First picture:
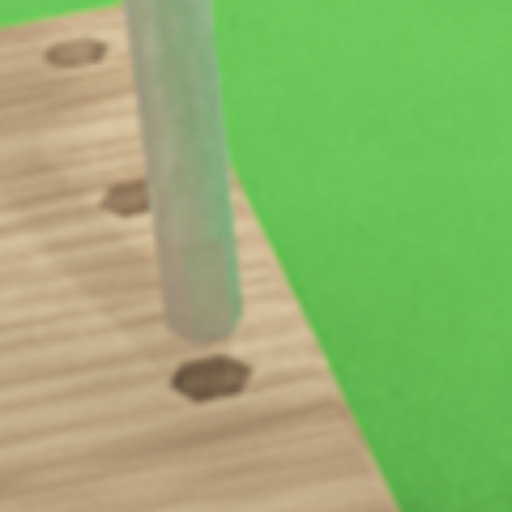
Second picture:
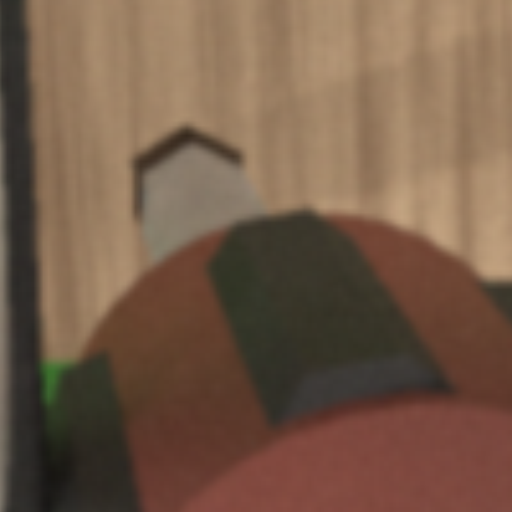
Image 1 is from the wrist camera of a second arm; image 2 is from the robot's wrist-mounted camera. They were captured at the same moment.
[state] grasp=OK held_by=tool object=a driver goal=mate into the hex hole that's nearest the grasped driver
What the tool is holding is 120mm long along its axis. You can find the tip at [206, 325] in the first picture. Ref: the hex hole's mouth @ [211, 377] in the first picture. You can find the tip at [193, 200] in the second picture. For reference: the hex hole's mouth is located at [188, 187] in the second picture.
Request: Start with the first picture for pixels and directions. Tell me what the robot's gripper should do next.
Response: It's lined up and straight, so push it straight in.
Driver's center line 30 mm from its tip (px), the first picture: [166, 3]
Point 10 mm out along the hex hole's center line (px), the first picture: [199, 279]
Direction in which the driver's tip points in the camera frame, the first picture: [0.08, 0.81, 0.59]
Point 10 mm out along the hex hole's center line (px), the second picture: [198, 209]
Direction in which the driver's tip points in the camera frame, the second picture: [0.04, -0.21, 0.98]
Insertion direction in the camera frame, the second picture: [0.04, -0.21, 0.98]
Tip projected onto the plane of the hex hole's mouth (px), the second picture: [188, 188]
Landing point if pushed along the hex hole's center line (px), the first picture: [212, 377]
